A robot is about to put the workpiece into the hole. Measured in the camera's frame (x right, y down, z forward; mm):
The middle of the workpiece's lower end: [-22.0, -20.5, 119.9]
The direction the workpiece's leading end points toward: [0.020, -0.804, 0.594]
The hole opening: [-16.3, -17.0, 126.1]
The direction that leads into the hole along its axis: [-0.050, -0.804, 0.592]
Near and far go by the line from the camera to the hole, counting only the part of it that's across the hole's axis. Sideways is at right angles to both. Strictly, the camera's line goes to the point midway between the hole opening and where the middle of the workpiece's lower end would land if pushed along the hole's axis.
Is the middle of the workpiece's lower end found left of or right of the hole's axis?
Left
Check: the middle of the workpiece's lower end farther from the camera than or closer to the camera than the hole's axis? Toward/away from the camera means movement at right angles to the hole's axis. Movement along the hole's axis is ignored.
Closer
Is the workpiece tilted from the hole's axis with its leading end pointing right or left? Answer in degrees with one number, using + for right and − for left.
3.9
